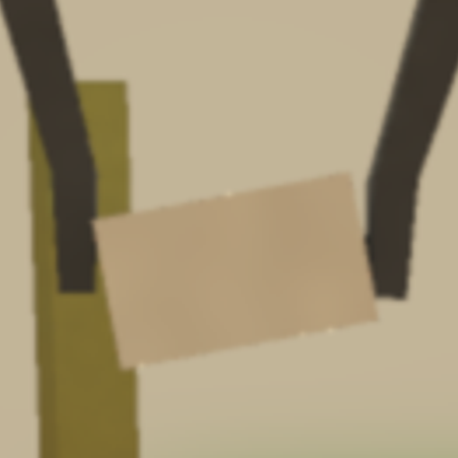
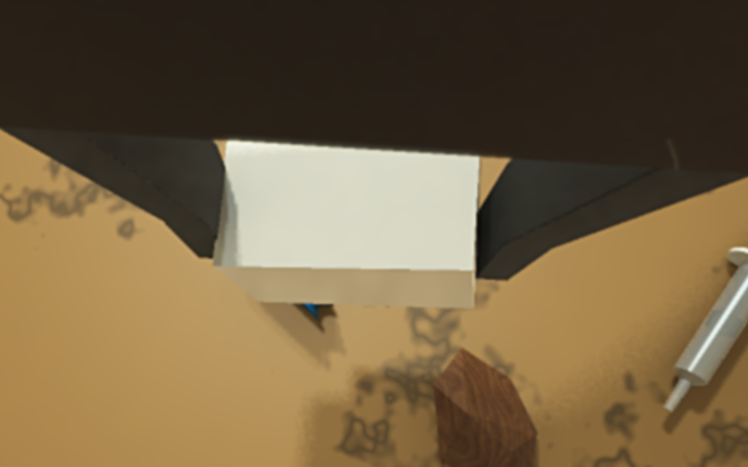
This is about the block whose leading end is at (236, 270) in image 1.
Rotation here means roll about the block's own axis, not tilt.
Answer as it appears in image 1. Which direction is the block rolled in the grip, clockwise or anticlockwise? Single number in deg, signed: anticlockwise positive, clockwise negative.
12.0
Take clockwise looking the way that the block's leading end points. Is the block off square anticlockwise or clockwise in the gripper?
Clockwise
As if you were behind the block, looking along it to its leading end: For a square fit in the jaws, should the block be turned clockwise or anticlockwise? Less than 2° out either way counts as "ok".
Anticlockwise
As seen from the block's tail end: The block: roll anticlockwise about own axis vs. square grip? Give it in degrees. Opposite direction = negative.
-12.0
